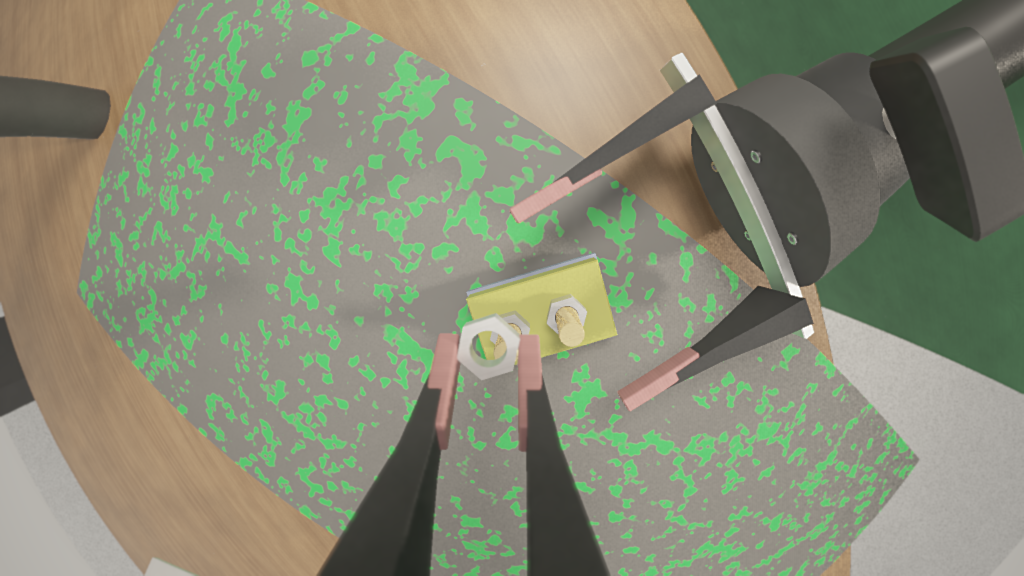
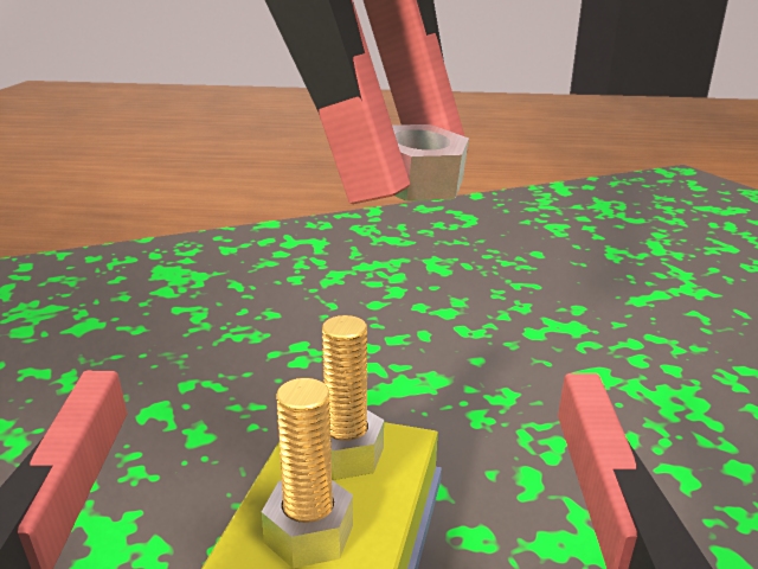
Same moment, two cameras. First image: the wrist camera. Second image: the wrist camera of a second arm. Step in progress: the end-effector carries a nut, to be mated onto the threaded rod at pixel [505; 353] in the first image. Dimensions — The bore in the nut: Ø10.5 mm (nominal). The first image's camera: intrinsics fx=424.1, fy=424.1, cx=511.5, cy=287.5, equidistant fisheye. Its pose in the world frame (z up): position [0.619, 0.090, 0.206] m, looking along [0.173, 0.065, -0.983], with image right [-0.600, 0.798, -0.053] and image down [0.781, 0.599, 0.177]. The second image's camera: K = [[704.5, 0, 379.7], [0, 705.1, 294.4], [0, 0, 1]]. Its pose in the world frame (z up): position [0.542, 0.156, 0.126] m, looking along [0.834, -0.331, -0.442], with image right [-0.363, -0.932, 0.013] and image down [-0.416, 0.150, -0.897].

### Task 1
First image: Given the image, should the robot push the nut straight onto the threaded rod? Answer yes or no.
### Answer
No. Swing the nut's back end 7° away from the viewer, pivoting on its leading end. Move the nut 0.0061 m to the right and 0.0139 m away from the viewer. Then guide it straight on.
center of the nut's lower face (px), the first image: (489, 343)
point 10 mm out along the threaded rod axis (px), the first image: (504, 362)
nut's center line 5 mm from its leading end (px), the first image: (488, 346)
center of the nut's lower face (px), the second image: (416, 183)
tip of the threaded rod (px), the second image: (344, 325)
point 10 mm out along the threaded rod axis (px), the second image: (344, 283)
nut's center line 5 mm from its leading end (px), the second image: (419, 157)
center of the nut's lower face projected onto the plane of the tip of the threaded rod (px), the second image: (410, 339)
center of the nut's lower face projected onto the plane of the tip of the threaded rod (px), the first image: (499, 315)
